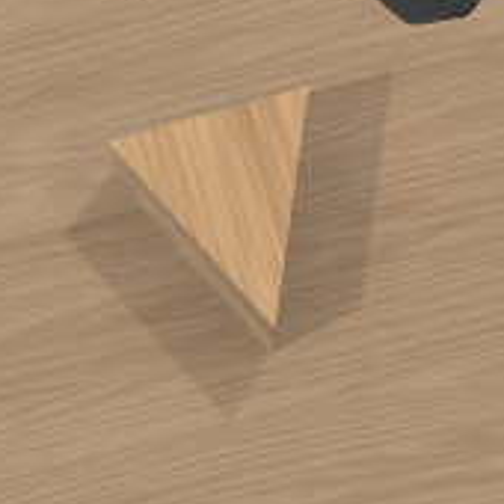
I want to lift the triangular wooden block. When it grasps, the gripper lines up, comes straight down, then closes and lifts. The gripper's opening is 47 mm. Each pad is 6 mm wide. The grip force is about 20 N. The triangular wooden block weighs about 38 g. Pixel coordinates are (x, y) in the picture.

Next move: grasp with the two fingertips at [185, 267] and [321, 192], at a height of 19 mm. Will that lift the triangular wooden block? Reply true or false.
true
